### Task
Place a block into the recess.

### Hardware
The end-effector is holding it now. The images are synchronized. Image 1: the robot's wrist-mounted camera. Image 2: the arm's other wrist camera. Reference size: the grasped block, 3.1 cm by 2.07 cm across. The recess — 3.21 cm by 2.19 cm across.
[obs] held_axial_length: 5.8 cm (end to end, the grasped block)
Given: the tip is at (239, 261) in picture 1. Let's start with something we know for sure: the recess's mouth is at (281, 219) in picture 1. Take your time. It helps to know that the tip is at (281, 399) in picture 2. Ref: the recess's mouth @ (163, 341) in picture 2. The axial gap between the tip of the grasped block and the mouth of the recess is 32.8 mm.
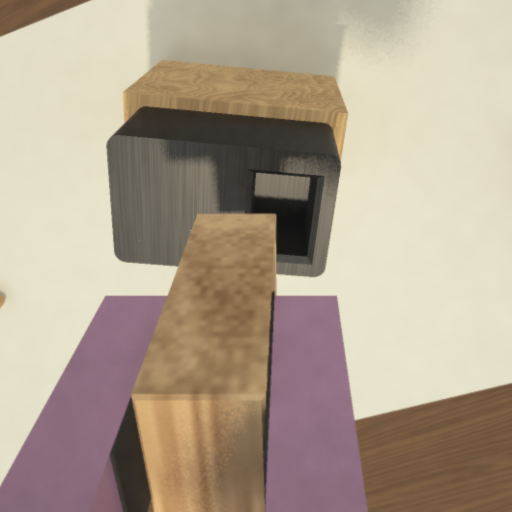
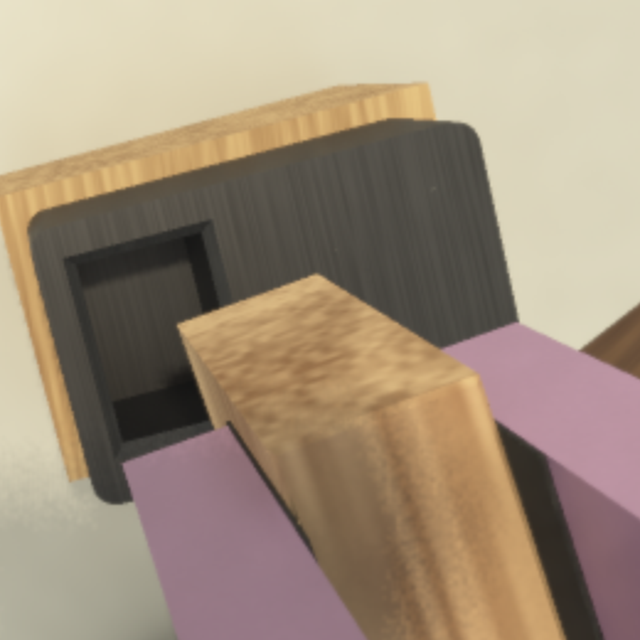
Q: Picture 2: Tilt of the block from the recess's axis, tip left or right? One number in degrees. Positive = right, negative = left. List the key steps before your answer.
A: Tip at (281, 399)
50 mm back along its center line: (397, 531)
If it were straight, that would be at (395, 525)
The difference has a component of 1.7 px right
At about 9.94 px/mm, that's 1.7 / 9.94 = 0.2 mm
Its tail end leans asin(0.2 / 50) = 0° that way
=> 0

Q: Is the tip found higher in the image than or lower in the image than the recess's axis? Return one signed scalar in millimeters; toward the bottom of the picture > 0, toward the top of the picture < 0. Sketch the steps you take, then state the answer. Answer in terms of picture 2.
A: Tip at (281, 399), recess at (163, 341)
Gap along the axis ≈ 32.8 mm
Pushed straight in, it lands at (236, 349)
Its miss has a component of 8.6 px toward the bottom of the picture
Scale that way ≈ 5.8 px/mm
Offset = 8.6 / 5.8 = 1.5 mm
=> 1.5

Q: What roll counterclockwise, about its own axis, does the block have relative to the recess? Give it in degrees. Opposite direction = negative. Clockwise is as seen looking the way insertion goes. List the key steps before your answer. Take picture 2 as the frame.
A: Across its tip, its midline runs from (216, 422) to (346, 375)
Matched to the recess, that would run from (214, 416) to (348, 381)
So it's rolled about 6° counterclockwise
=> 6

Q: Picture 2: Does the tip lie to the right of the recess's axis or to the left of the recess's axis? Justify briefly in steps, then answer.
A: Tip at (281, 399), recess at (163, 341)
Gap along the axis ≈ 32.8 mm
Pushed straight in, it lands at (236, 349)
Its miss has a component of 73.5 px right
Scale that way ≈ 5.91 px/mm
Offset = 73.5 / 5.91 = 12.4 mm
=> Right

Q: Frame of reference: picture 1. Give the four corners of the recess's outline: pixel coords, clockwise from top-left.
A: (252, 175), (318, 180), (307, 259), (247, 255)

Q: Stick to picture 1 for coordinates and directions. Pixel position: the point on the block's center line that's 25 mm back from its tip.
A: (228, 324)

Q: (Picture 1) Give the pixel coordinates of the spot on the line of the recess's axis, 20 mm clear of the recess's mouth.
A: (280, 252)

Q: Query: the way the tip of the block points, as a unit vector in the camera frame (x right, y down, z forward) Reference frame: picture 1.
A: [0.00, -0.41, 0.91]

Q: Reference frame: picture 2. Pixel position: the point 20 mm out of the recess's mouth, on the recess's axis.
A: (180, 368)

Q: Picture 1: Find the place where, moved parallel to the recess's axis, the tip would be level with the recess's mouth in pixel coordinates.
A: (248, 204)
